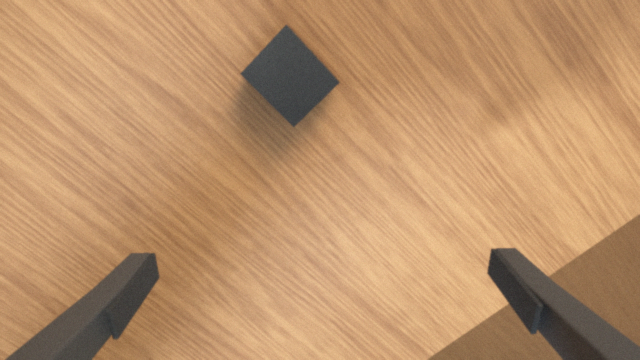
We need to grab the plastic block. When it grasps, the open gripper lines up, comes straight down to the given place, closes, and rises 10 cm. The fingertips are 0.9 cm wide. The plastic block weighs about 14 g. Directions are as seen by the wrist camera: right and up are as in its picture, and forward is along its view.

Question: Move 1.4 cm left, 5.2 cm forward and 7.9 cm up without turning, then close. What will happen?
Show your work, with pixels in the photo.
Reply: Open fingertips: [176, 71] and [410, 67]
Their height above the table: 0.6 cm
Way in: clear.
The fingers overlap it by 0.9 cm from their tips.
Width at the pads: 4.3 cm
Once gripped, the pads press on it about 10° from head-on.
Weight: about 14 g
Center of mass: [291, 76], 0.3 cm horizontally from the middle of where it's gripped
The pads can hold that.
Answer: It's held firmly, and lifts cleanly.
